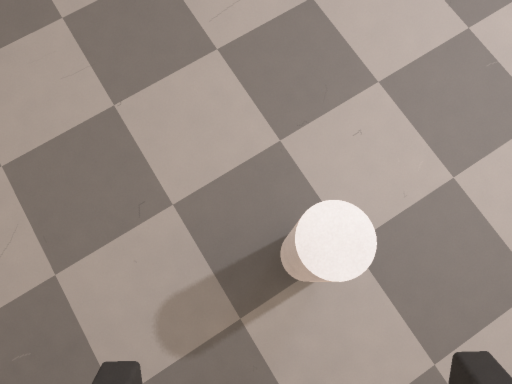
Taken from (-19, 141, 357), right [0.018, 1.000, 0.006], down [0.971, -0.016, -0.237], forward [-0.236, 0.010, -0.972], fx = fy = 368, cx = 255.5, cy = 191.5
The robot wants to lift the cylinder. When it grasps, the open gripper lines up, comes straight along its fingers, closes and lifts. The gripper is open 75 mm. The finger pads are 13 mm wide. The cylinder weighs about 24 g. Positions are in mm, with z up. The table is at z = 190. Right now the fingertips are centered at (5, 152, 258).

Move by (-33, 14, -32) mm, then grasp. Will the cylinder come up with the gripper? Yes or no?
Yes
